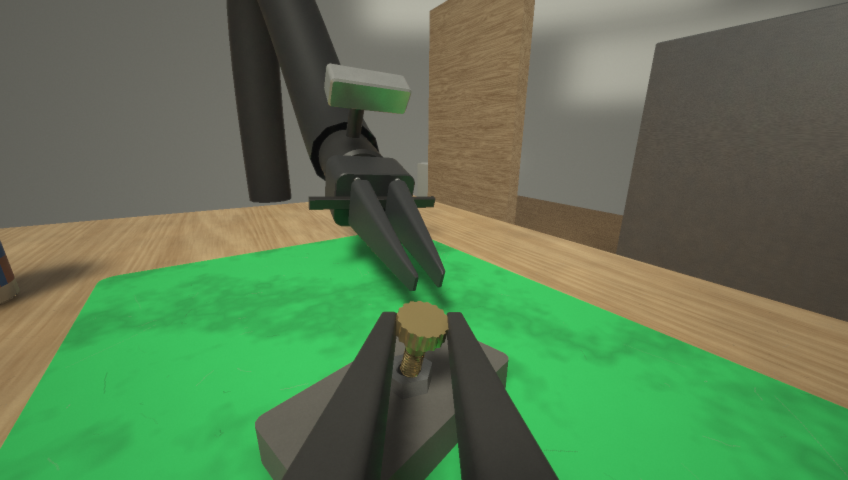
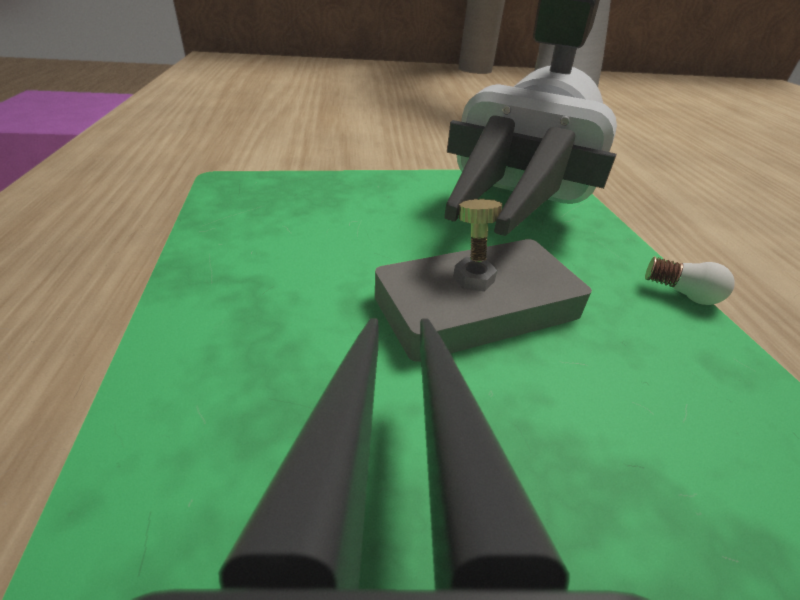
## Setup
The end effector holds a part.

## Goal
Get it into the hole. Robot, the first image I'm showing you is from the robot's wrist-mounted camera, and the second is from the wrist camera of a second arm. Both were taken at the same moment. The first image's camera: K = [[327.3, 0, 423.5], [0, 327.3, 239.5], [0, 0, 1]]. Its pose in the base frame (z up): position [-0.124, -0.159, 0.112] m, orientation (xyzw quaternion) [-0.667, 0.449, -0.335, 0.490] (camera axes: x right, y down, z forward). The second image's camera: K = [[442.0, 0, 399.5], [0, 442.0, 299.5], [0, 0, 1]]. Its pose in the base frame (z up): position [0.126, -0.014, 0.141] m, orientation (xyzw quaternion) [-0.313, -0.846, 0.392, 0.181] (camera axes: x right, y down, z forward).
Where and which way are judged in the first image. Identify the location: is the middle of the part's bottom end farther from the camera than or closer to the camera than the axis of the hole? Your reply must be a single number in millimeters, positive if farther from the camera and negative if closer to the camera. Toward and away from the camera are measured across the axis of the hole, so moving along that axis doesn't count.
-4.3
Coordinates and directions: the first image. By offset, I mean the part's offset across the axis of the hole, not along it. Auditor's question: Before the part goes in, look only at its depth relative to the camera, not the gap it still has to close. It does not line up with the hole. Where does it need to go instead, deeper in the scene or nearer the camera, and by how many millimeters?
Deeper in the scene, 4.3 mm
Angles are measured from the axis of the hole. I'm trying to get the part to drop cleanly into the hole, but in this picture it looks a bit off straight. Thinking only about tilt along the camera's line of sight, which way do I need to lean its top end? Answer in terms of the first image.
Away from the camera
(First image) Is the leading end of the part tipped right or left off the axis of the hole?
Left
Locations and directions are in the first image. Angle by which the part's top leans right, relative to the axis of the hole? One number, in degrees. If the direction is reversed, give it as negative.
11
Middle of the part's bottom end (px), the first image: (410, 369)
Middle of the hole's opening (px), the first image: (408, 367)
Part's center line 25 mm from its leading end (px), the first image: (422, 321)
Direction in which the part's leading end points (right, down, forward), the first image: [-0.20, 0.87, 0.45]
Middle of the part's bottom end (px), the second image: (478, 259)
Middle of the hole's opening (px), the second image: (476, 267)
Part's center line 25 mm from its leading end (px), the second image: (480, 207)
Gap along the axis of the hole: 2.2 mm
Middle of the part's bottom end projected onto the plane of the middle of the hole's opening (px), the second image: (477, 263)
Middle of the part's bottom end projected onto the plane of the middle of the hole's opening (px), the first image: (410, 374)
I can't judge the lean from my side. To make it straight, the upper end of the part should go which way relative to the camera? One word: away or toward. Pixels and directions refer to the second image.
toward
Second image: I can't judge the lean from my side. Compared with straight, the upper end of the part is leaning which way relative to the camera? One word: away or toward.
away
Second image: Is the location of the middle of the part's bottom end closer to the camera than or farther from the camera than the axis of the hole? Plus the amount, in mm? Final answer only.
Farther, 4.3 mm
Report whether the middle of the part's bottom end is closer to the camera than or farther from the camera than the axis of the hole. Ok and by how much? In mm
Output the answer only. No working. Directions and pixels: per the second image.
Farther, 4.3 mm
